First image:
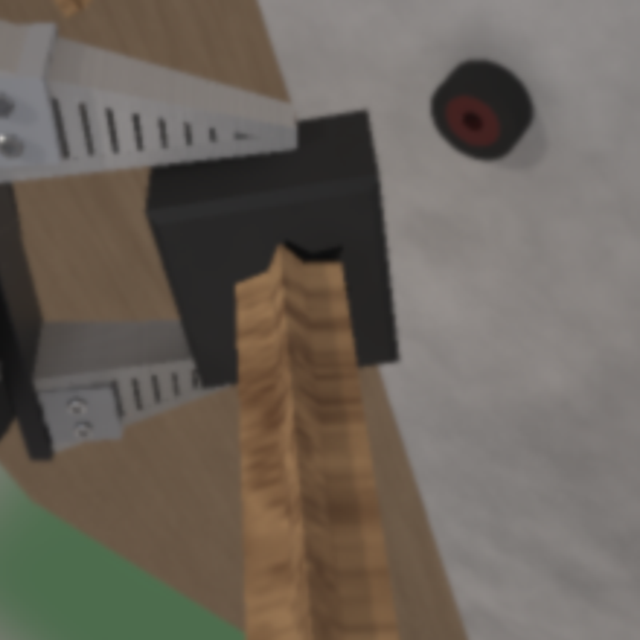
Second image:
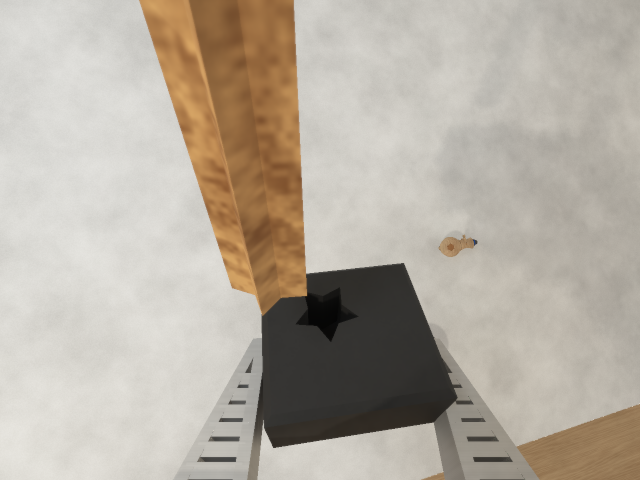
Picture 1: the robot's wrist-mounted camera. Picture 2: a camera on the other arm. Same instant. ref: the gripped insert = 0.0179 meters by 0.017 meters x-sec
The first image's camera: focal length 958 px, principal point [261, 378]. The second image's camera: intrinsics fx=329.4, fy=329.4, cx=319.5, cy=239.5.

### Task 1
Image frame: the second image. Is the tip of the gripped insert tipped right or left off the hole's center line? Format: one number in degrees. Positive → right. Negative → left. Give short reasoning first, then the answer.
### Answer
Tip at [272, 284]
50 mm back along its center line: [233, 57]
If it were straight, that would be at [233, 60]
The difference has a component of 0.3 px left
At about 7.76 px/mm, that's 0.3 / 7.76 = 0.0 mm
Its back end leans asin(0.0 / 50) = 0° that way
So: 0
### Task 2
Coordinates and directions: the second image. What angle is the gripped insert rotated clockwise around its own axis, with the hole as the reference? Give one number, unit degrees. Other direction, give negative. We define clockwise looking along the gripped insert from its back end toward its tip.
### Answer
15
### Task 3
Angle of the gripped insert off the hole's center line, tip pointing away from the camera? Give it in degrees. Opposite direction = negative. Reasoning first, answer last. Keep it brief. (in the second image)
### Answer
If it were straight, the gripped insert would be seen about 36° from end-on
It's seen about 37° from end-on
Its back end leans 37 - 36 = 1° farther from the camera, so its tip points closer to the camera
So: -1
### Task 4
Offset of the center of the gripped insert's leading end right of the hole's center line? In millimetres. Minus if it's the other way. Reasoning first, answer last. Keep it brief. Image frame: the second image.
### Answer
Tip at [272, 284], hole at [325, 311]
Gap along the axis ≈ 18.6 mm
Pushed straight in, it lands at [278, 322]
Its miss has a component of 47.4 px left
Scale that way ≈ 3.5 px/mm
Offset = 47.4 / 3.5 = 13.5 mm
So: -13.5
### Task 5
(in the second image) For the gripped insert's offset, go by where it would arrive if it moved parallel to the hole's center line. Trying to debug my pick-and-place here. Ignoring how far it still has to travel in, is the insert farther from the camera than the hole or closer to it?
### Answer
Closer
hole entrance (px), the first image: [307, 274]
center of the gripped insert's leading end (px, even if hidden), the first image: [291, 283]
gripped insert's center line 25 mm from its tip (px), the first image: [301, 389]
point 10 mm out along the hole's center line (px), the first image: [310, 308]
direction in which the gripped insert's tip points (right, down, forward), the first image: [-0.04, -0.71, 0.71]
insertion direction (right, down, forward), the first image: [-0.01, -0.71, 0.71]
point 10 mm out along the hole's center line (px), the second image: [326, 292]
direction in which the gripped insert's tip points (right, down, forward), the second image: [0.00, 0.69, 0.72]
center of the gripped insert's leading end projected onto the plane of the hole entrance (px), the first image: [287, 218]
